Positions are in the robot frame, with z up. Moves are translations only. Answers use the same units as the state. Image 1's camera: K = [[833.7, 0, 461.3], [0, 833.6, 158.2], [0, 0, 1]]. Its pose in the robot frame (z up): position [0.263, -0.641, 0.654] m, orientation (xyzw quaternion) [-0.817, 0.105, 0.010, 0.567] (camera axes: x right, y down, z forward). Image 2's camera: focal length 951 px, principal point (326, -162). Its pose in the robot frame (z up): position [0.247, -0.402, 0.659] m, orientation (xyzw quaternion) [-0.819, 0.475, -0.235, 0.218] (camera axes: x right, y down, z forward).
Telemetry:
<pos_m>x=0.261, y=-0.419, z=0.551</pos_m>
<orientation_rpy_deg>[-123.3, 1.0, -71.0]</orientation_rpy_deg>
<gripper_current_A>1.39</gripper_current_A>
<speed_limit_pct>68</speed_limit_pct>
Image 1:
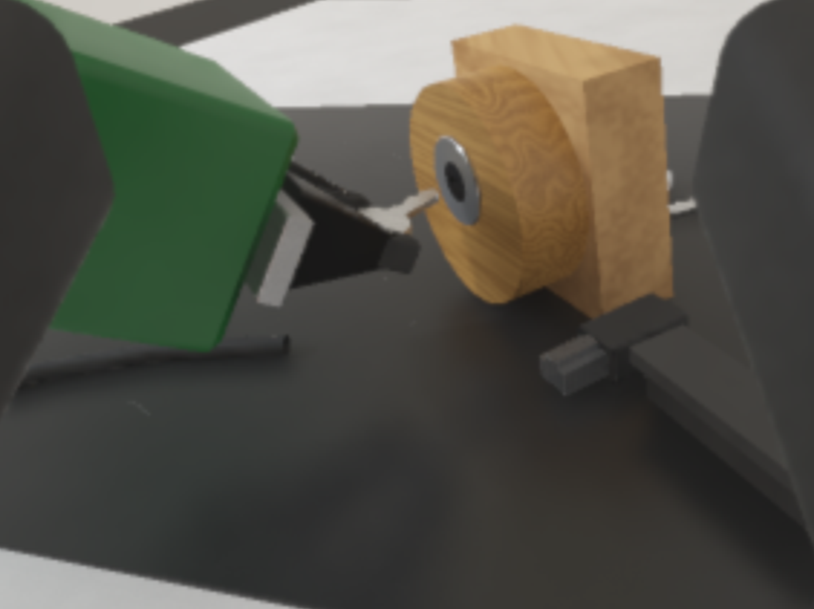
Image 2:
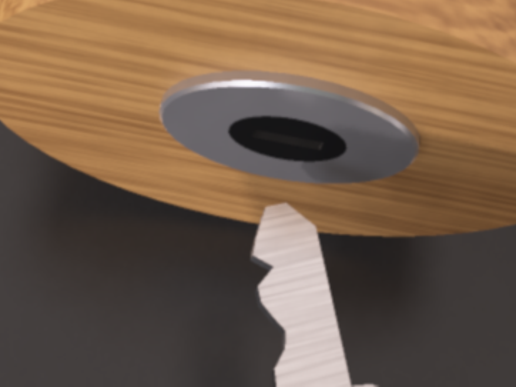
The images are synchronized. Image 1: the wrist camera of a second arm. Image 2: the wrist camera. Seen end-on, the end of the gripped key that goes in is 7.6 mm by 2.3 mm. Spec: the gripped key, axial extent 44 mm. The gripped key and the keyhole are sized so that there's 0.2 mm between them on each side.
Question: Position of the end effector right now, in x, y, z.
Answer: x=0.261, y=-0.419, z=0.551
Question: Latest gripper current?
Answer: 1.39 A
